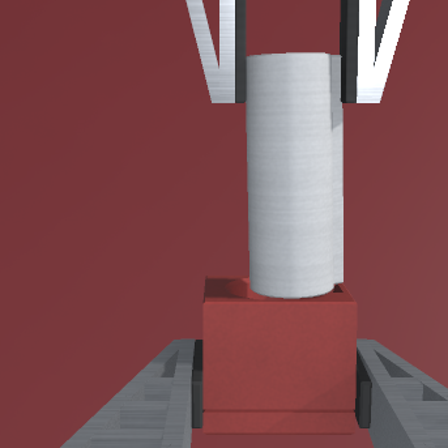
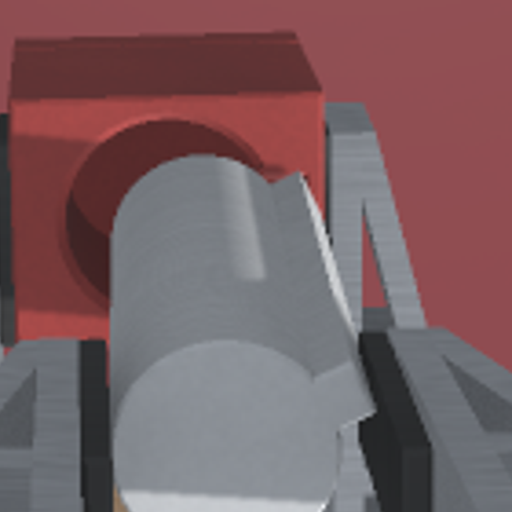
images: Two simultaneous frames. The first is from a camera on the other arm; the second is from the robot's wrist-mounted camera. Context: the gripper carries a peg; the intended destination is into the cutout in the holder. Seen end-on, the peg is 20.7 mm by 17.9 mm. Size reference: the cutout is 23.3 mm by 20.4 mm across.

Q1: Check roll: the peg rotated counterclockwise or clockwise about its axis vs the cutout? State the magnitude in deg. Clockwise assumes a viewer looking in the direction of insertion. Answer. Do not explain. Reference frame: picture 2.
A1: Counterclockwise, 25°

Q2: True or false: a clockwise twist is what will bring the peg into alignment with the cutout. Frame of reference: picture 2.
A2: True

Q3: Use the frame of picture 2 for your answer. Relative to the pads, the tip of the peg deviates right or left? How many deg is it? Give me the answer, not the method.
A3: Right, 1°

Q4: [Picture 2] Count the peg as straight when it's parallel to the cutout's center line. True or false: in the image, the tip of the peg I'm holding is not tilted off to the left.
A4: True

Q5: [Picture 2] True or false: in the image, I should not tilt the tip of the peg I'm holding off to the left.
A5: False

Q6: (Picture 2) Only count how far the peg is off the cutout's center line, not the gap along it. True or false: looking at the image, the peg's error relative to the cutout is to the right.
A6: True

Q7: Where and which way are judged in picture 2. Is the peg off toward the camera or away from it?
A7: away

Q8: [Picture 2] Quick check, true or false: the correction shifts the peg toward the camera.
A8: True

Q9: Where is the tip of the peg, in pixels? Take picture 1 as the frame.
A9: [291, 287]

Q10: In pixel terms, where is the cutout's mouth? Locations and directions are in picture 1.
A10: [275, 287]

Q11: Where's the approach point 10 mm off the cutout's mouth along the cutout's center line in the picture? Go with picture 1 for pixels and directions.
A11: [276, 242]

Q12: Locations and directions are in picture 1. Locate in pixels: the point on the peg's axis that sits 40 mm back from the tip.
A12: [288, 100]

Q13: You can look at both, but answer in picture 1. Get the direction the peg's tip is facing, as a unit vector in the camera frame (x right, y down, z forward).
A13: [0.03, 0.99, 0.12]

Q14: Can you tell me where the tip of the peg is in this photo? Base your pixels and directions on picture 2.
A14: [201, 241]

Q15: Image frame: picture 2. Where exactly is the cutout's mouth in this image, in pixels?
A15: [168, 221]

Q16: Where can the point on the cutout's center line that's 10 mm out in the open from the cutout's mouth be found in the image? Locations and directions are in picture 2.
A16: [173, 254]

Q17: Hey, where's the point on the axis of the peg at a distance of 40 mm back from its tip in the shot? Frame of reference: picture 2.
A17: [220, 404]

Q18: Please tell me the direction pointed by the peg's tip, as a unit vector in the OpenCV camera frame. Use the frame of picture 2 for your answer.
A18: [0.01, -0.17, 0.99]

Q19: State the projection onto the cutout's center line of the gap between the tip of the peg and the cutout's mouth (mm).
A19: 0 mm

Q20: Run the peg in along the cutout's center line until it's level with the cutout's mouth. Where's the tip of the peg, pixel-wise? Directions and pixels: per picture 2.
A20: [201, 239]

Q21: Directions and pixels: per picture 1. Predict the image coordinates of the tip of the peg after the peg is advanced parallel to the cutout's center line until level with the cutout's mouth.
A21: [291, 289]

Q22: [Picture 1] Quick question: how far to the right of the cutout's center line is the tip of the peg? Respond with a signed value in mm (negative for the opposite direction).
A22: 3

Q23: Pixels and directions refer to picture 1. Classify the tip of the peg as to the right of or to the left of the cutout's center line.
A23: Right
